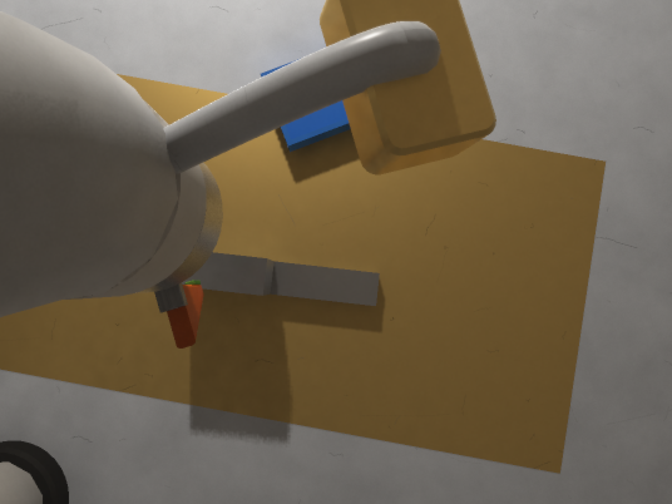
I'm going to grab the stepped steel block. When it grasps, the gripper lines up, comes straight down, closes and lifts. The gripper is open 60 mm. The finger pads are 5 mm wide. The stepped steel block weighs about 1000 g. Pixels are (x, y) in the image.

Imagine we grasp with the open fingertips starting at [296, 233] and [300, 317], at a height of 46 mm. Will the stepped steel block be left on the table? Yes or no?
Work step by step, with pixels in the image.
Way in: clear.
Between the pads: nothing. They close 18 mm to the side of it.
Answer: Yes
